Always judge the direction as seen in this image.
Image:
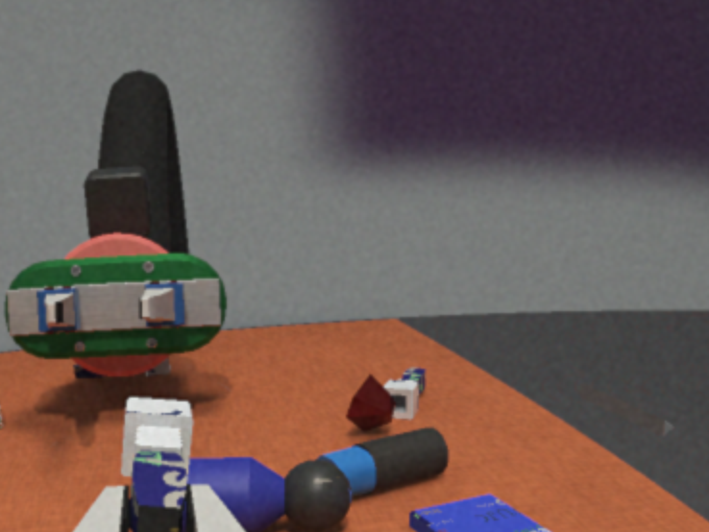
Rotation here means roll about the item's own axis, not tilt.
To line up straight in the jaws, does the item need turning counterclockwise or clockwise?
counterclockwise

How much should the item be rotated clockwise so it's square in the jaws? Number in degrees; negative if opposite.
-5.3
